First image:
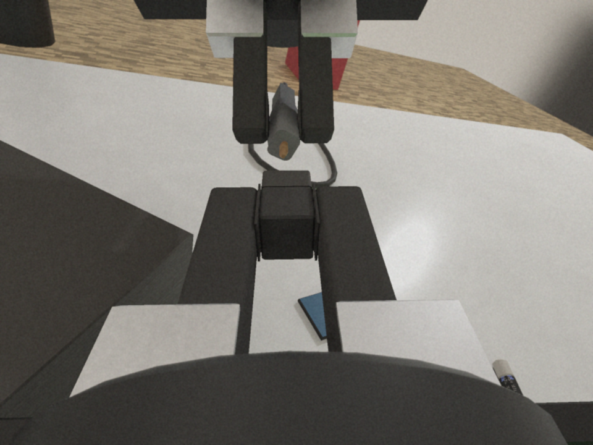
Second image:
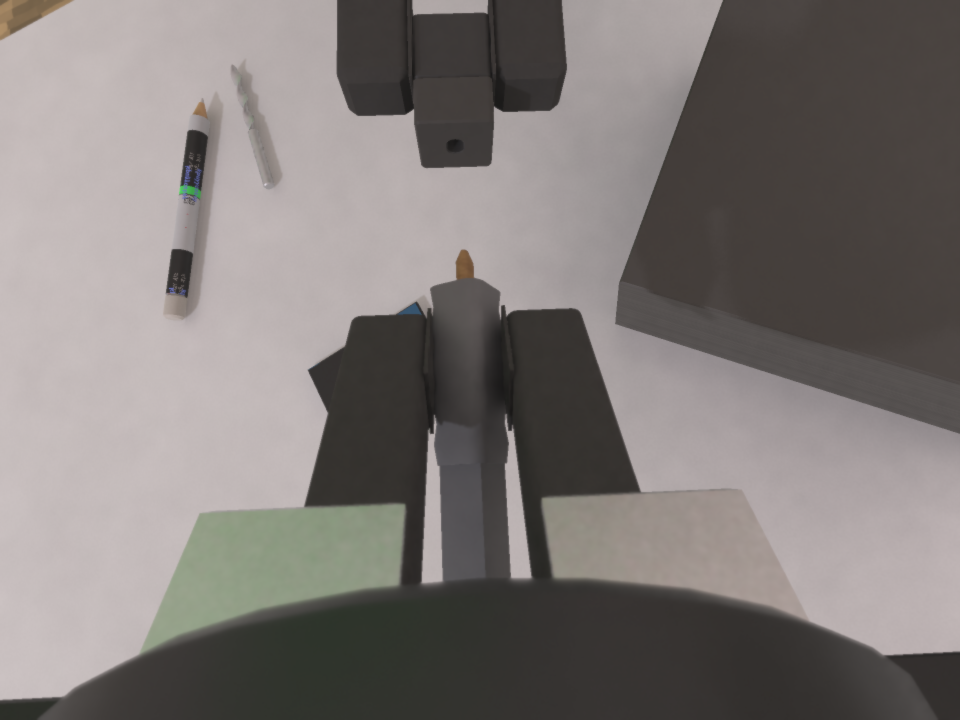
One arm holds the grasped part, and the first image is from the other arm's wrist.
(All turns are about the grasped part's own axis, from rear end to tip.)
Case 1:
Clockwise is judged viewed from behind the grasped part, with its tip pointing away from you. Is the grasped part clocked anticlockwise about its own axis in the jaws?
yes
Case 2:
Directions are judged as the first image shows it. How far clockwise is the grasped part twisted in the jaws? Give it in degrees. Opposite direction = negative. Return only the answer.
29
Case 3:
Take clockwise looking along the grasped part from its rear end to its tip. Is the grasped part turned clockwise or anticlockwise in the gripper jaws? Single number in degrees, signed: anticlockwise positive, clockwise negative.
29
